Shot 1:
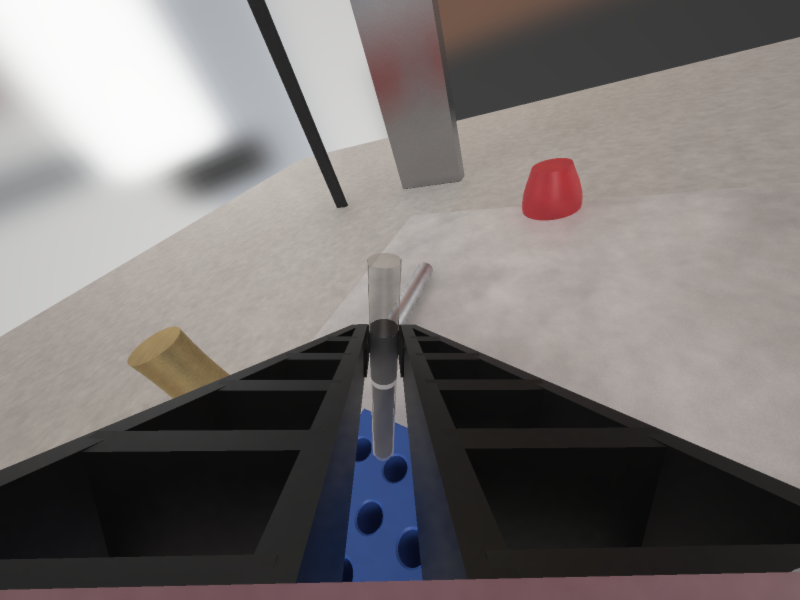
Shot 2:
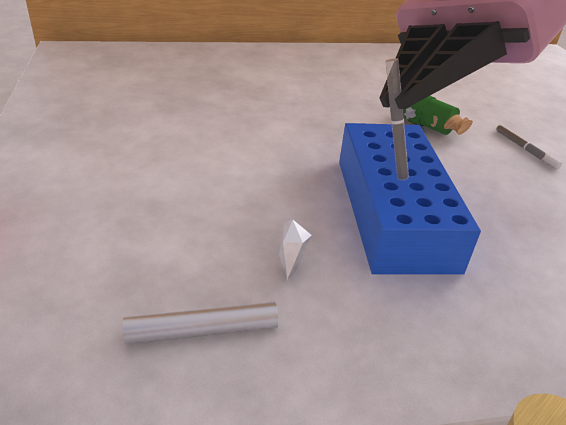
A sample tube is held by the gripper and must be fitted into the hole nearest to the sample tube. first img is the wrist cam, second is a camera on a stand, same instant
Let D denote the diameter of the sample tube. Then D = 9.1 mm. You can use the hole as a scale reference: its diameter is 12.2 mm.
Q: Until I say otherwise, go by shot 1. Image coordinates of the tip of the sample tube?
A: [383, 451]
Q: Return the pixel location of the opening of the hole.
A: [394, 467]
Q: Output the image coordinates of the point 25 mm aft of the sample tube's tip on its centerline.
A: [383, 416]
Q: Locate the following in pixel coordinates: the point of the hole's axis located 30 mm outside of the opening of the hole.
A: [374, 438]
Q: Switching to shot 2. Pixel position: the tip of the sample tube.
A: [403, 178]
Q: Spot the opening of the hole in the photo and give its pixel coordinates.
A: [397, 201]
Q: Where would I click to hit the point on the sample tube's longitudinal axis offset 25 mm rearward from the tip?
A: [400, 148]
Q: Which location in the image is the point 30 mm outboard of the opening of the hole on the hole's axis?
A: [405, 170]
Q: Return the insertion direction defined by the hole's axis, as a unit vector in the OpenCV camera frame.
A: [-0.07, 0.79, 0.61]
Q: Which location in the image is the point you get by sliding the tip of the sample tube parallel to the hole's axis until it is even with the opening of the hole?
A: [397, 200]
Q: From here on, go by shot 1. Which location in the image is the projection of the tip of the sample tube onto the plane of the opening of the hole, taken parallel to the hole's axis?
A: [396, 471]
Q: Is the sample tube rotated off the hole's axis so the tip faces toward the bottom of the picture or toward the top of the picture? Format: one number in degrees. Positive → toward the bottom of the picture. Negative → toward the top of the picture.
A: 4.5
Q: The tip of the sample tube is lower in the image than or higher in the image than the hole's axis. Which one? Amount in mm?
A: lower, 2 mm
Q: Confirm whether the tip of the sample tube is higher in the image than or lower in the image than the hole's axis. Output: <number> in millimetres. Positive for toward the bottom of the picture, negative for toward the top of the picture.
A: 2
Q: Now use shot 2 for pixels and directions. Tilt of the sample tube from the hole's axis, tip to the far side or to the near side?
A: near side
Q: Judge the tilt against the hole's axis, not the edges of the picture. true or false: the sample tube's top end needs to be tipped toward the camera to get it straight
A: true
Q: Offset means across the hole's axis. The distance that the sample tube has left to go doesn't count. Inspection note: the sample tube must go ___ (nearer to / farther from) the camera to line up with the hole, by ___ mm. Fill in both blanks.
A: Nearer to, 2 mm
